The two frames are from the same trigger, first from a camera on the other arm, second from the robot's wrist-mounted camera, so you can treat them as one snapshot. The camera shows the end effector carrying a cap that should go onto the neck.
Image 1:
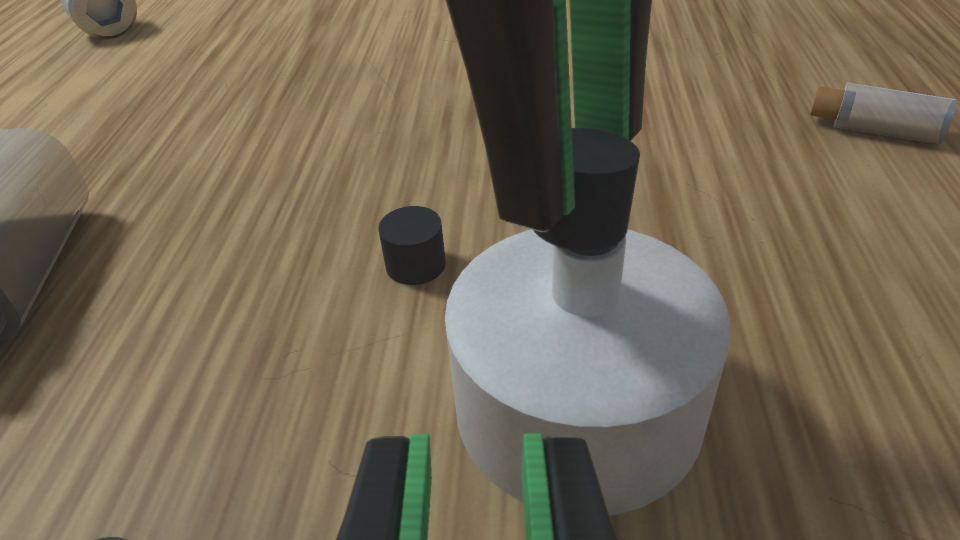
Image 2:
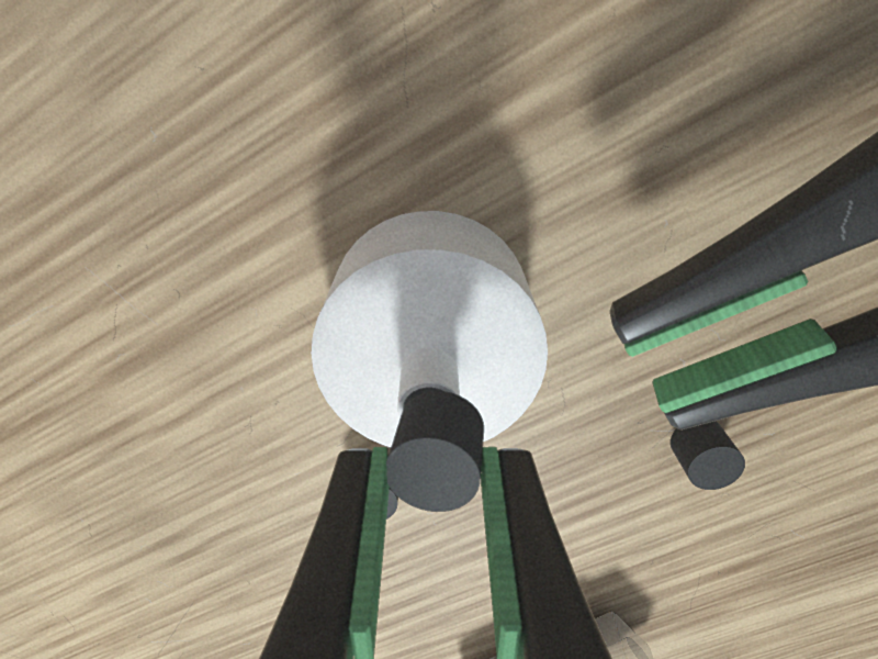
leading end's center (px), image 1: [578, 225]
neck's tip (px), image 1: [589, 236]
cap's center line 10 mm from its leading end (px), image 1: [585, 165]
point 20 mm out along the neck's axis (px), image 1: [597, 123]
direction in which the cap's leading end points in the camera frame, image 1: [-0.02, 0.81, 0.58]
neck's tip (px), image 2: [428, 409]
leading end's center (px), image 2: [442, 425]
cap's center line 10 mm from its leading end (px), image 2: [434, 465]
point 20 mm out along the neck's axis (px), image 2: [427, 491]
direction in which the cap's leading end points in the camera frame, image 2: [0.13, -0.45, 0.88]
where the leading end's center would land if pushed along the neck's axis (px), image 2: [441, 413]
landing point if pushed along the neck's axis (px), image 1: [577, 242]

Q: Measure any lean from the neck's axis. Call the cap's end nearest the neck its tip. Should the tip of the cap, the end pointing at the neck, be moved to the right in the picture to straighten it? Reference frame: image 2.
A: No

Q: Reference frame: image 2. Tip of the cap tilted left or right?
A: Right

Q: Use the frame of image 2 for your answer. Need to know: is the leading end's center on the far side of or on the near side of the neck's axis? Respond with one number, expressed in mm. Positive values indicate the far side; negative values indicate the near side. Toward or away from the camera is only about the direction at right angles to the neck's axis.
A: 0.9

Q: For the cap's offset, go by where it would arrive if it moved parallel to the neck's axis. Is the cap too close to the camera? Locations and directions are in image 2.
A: No.

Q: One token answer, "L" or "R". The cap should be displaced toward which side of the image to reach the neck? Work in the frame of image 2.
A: L

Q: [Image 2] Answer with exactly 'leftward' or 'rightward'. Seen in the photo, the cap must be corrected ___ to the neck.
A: leftward
